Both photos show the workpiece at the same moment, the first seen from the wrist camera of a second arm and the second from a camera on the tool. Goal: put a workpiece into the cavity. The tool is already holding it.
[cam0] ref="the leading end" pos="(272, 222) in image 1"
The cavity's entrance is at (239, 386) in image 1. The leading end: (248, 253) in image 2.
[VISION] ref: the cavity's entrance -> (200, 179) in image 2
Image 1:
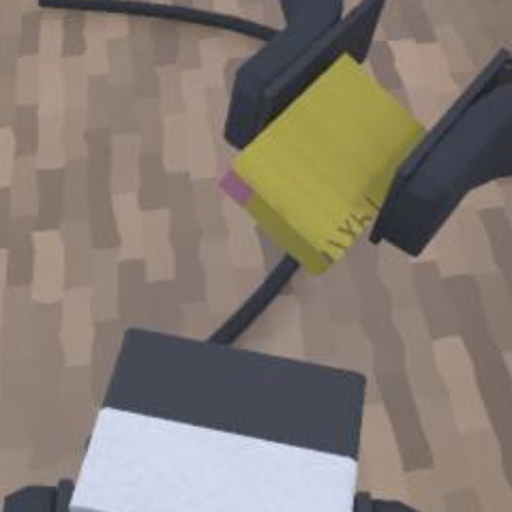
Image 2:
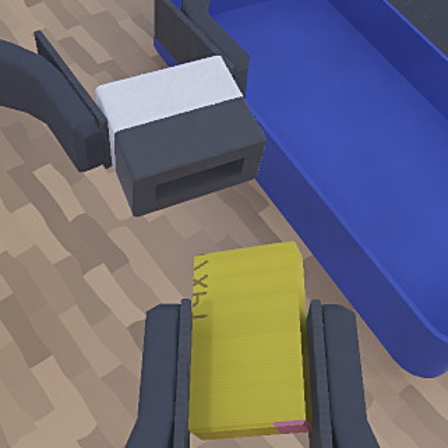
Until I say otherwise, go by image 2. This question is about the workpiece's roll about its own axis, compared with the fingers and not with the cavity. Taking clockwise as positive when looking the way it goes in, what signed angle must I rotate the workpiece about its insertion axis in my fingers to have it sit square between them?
18°

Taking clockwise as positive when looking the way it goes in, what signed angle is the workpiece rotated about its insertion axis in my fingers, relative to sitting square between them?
-18°

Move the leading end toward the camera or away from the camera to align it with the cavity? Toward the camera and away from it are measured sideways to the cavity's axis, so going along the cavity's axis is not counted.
Away

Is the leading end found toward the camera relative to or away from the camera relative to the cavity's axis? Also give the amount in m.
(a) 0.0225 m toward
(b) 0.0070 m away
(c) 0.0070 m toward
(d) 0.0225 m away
c

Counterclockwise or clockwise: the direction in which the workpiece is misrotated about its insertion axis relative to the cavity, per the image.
counterclockwise

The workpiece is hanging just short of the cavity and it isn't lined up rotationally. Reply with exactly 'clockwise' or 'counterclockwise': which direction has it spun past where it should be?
counterclockwise

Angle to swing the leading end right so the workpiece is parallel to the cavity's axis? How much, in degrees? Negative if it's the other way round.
-23

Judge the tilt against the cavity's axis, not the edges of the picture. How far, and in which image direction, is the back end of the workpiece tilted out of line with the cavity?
23° to the left

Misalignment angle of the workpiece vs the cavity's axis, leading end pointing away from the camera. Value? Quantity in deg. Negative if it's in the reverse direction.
+9
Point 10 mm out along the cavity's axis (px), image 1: (253, 323)
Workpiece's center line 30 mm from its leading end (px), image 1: (383, 105)
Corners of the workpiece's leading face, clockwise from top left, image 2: (198, 254), (292, 240), (298, 252), (206, 265)
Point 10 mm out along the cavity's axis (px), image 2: (219, 220)
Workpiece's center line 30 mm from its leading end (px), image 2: (250, 431)
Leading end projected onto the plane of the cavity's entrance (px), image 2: (203, 159)
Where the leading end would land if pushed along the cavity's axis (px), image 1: (245, 350)
